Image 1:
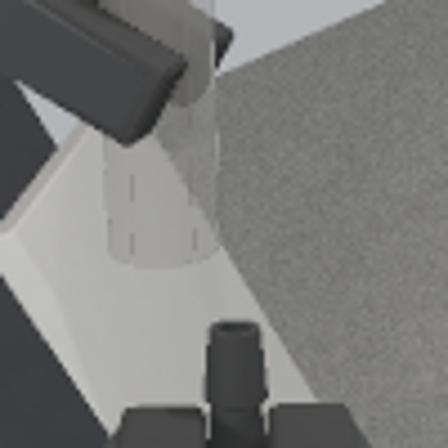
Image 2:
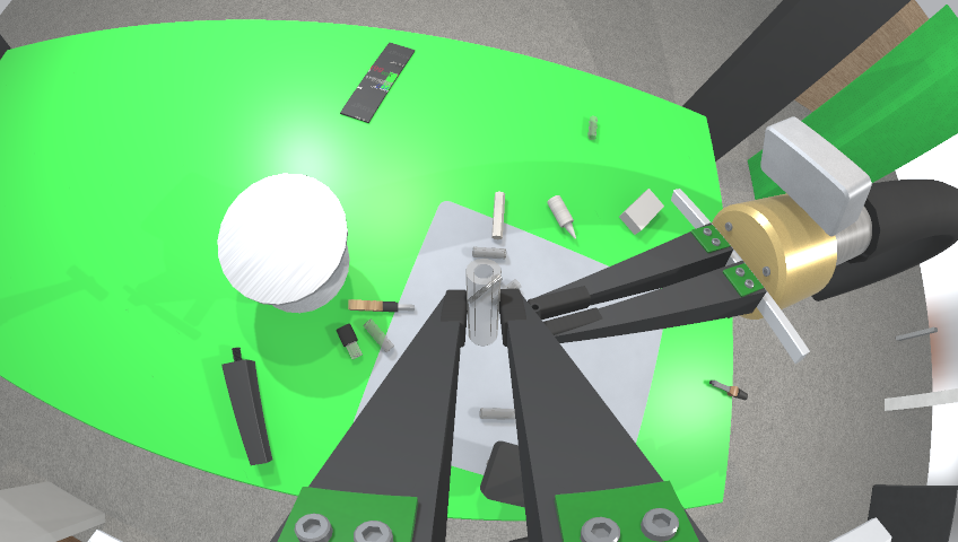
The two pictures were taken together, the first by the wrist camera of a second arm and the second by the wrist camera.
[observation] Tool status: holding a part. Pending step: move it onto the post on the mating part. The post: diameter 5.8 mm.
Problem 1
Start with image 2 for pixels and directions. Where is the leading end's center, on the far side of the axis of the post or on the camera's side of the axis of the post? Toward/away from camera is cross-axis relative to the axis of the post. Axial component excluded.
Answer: Camera's side
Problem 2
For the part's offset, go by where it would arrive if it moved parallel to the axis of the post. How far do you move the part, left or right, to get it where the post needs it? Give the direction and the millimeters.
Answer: 19.8 mm right
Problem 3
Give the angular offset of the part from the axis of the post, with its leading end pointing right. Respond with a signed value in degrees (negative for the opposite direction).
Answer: -1
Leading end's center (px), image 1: (163, 251)
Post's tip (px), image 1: (234, 327)
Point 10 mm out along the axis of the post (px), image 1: (232, 217)
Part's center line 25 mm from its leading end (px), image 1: (155, 7)
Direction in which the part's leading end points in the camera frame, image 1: [0.02, 0.94, 0.33]
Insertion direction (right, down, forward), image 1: [0.02, 0.95, 0.31]
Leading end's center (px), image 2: (482, 334)
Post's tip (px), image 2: (535, 307)
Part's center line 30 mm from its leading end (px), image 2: (483, 282)
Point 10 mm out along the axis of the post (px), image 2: (537, 291)
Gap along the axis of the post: 0.2 mm
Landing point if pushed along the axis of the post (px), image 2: (482, 334)
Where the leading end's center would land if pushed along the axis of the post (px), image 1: (163, 253)
